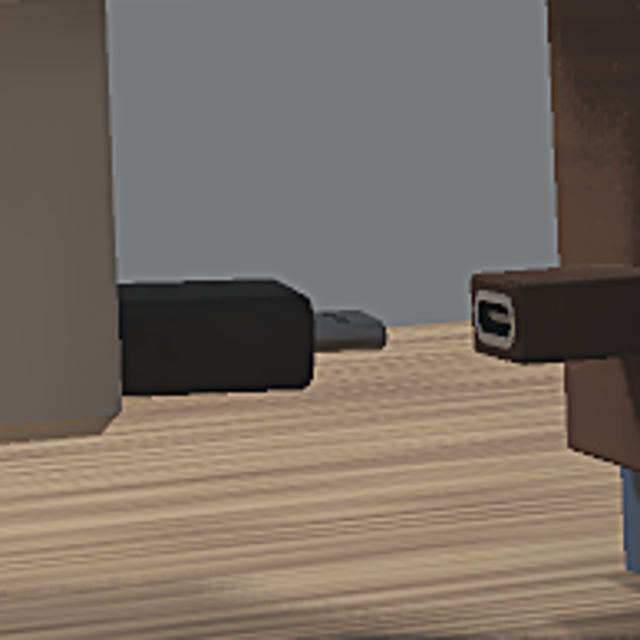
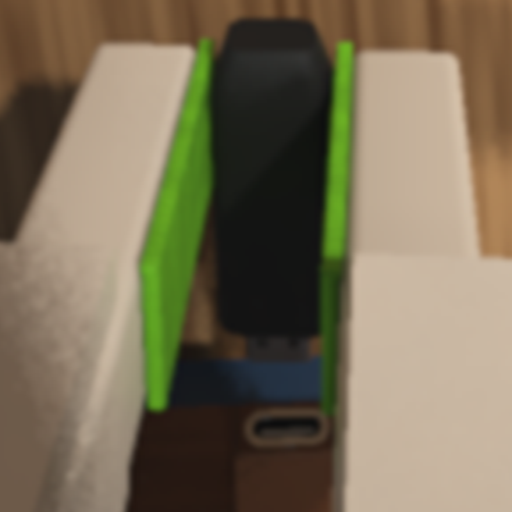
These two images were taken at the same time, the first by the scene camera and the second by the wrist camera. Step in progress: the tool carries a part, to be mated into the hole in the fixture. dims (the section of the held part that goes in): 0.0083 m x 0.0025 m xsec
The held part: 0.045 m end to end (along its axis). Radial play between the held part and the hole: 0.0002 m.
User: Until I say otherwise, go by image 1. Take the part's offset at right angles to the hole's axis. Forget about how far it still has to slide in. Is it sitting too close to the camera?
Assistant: Yes
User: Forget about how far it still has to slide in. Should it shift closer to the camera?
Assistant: No
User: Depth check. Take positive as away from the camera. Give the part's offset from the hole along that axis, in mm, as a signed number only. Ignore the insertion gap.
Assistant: -0.9
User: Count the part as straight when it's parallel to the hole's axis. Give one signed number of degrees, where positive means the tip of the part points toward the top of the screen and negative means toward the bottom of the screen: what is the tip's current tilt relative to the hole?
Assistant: -2.2
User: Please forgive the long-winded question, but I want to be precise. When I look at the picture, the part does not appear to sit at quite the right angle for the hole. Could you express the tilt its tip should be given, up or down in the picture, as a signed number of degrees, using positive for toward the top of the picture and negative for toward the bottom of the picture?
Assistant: +2.2°
